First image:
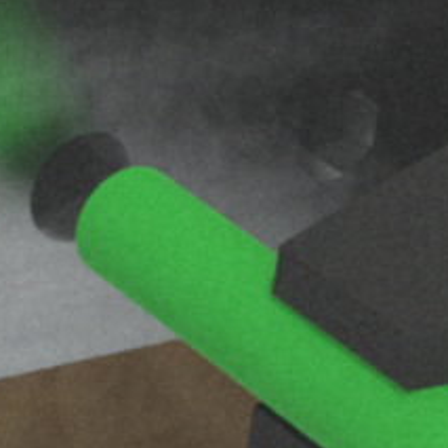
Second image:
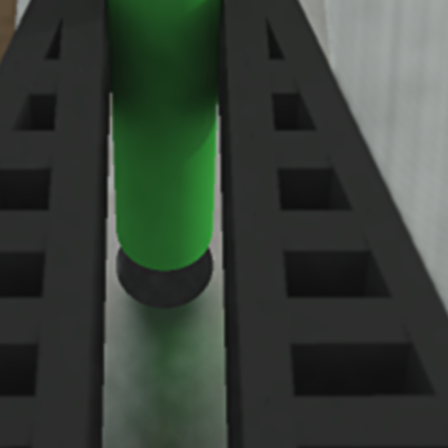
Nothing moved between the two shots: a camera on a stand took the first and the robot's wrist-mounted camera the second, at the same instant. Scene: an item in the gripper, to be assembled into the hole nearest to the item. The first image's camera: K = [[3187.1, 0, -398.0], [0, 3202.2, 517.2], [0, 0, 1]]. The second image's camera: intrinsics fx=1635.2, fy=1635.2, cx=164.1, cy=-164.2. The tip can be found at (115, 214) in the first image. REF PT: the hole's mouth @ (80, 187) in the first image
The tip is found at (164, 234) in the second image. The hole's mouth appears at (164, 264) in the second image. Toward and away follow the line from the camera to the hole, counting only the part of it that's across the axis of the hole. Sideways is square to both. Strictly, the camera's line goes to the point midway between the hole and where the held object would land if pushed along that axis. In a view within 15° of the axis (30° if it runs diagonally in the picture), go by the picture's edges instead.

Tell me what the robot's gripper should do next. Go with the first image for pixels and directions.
It's lined up and straight, so push it straight in.
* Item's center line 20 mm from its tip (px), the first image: (264, 323)
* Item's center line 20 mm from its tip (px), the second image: (164, 111)
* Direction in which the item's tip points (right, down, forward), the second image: [0.00, 0.72, 0.69]
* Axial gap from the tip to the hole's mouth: 5 mm
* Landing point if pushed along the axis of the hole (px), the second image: (164, 263)
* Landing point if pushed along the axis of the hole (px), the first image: (80, 187)
